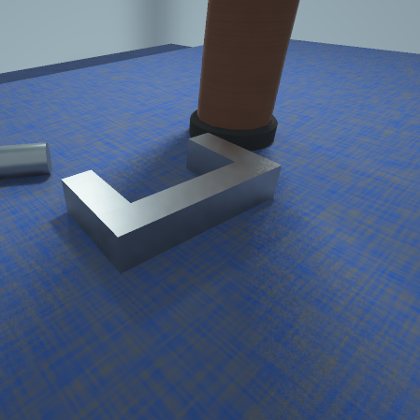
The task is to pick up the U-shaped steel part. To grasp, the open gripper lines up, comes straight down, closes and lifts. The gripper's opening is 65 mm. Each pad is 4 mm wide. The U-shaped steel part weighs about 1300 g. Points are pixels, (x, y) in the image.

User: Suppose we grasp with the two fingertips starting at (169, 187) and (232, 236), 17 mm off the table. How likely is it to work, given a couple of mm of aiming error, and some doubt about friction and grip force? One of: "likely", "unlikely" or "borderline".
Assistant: borderline
